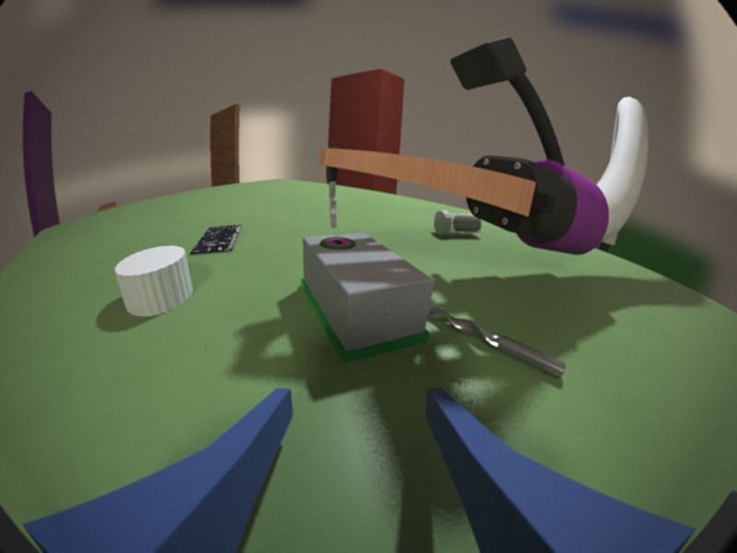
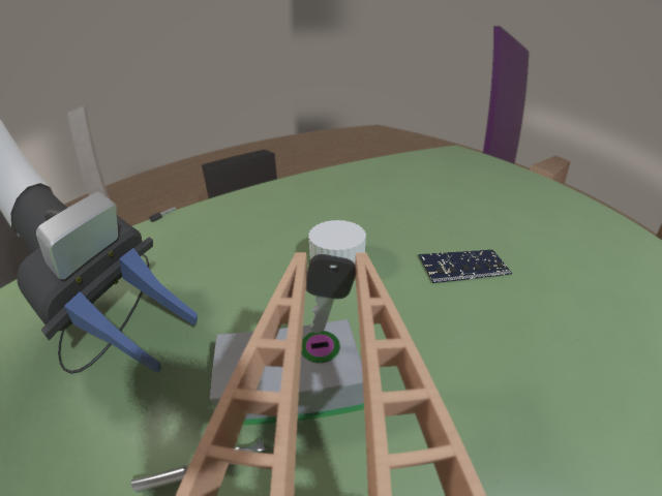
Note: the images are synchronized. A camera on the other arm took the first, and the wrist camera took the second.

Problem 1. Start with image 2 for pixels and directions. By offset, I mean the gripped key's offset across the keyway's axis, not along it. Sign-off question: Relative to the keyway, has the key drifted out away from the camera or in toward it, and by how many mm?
Out away from the camera, 2.9 mm

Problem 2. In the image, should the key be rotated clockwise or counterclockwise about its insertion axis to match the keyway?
counterclockwise

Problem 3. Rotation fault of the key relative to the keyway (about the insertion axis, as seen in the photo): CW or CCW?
CW

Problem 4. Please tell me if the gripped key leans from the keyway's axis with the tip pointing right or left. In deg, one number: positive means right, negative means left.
-14

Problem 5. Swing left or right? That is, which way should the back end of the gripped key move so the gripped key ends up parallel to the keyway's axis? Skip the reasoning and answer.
Left

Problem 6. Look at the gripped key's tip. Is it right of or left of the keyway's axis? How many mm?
Left, 1.8 mm

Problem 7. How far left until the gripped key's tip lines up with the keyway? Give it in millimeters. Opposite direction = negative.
-1.8

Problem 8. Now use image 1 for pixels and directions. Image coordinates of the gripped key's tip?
(333, 227)

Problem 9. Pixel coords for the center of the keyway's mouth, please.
(337, 242)

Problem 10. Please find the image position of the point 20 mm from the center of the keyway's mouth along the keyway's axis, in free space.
(338, 207)

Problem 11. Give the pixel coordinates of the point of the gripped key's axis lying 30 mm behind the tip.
(331, 173)

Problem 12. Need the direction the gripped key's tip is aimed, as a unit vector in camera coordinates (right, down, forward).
[0.04, 0.97, 0.22]

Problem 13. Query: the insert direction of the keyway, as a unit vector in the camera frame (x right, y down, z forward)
[-0.05, 0.90, 0.43]

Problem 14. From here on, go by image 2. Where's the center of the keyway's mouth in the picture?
(319, 345)

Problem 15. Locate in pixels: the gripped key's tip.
(315, 330)

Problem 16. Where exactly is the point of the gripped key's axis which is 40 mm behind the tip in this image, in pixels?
(333, 267)

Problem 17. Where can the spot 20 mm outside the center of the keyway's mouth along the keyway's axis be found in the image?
(317, 320)

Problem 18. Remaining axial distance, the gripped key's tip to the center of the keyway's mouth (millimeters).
9.0 mm

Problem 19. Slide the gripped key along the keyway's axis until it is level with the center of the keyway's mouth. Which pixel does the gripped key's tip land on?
(316, 341)

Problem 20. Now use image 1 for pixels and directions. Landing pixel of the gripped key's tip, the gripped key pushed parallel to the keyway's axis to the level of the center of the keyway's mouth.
(333, 243)
